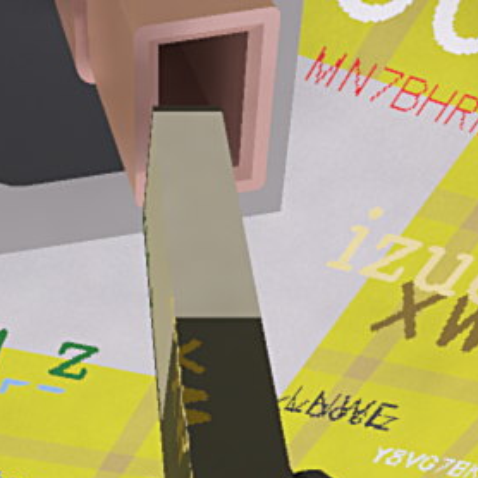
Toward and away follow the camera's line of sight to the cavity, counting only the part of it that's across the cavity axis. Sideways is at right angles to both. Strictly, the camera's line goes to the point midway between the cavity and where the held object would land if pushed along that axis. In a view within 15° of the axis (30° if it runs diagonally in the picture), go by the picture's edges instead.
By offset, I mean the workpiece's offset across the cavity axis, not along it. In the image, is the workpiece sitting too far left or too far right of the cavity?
Left

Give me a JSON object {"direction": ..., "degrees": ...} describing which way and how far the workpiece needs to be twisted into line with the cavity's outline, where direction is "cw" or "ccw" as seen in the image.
{"direction": "ccw", "degrees": 5}

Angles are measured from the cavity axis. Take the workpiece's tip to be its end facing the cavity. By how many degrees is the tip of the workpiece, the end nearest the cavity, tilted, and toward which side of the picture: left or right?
8° to the right

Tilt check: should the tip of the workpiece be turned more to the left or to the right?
left

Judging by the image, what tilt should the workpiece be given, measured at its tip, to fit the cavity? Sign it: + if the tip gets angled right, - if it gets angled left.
-8°
